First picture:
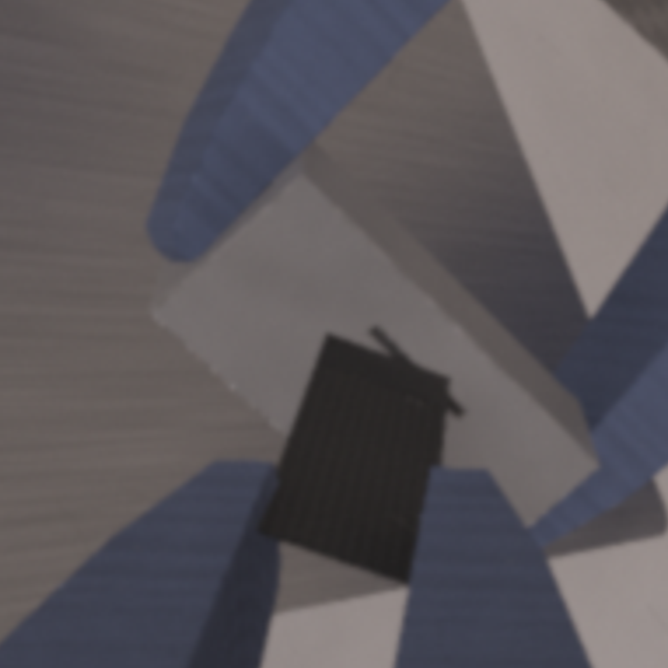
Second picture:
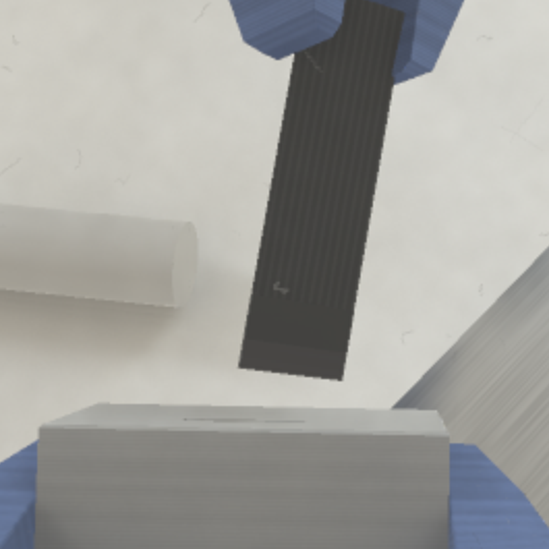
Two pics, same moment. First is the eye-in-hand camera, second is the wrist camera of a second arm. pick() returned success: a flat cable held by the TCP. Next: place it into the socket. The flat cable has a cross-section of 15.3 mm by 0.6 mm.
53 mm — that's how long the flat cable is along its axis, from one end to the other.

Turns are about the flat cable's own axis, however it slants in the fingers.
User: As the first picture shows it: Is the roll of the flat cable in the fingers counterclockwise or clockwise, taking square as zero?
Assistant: clockwise

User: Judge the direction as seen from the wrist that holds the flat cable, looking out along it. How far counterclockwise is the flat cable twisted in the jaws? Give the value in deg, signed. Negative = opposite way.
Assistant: -19.6
